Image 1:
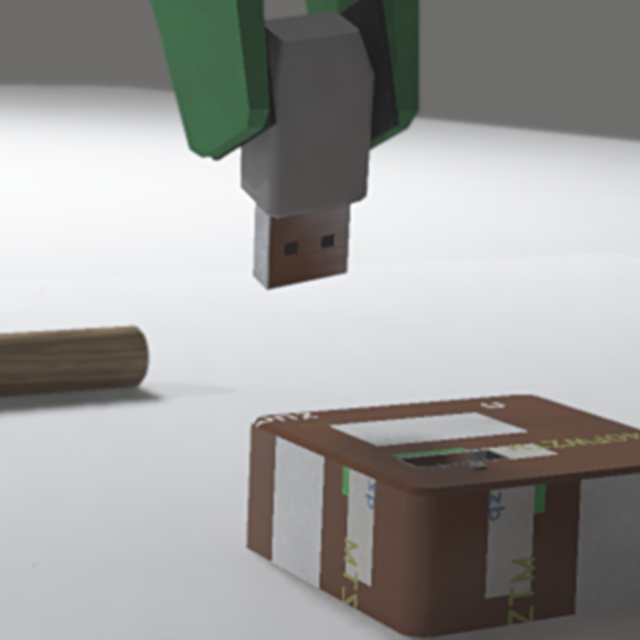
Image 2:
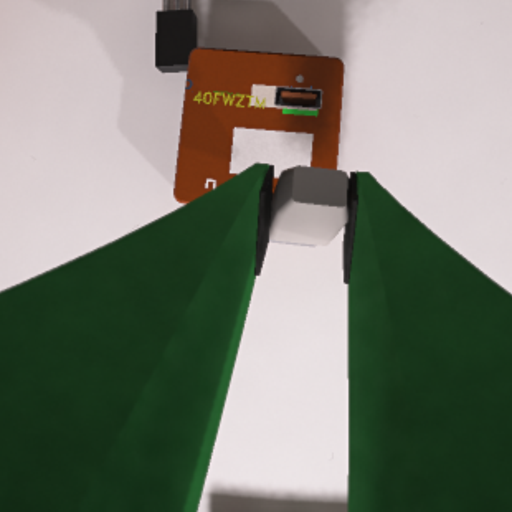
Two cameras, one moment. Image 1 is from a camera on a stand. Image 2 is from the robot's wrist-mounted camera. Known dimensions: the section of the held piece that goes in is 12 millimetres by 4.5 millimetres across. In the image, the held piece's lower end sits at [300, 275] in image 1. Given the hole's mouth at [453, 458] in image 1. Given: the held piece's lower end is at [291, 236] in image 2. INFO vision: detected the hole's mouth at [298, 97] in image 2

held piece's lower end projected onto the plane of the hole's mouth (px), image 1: [295, 402]

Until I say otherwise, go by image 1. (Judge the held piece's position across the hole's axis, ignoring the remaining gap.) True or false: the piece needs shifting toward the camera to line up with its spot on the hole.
True

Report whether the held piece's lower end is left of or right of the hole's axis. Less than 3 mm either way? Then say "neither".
left

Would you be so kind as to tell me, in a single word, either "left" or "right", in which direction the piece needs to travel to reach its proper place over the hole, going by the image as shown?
right

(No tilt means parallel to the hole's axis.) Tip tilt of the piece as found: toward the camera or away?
As found, the tip is tilted 21° away from the camera.

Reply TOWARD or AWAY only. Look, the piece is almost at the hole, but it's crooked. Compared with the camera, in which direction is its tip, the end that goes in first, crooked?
AWAY
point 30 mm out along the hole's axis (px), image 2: [294, 74]
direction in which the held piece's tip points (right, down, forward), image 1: [-0.09, 0.91, 0.41]
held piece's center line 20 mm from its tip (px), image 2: [306, 211]

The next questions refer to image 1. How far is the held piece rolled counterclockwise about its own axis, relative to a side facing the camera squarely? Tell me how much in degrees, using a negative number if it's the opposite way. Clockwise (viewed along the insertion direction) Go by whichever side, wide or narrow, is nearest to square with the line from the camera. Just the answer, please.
27
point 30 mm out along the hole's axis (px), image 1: [464, 206]
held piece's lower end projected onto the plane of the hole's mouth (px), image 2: [294, 233]
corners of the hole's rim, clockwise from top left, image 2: [276, 87], [321, 90], [320, 108], [275, 104]
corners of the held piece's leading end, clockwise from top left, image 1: [251, 276], [333, 259], [348, 274], [266, 292]
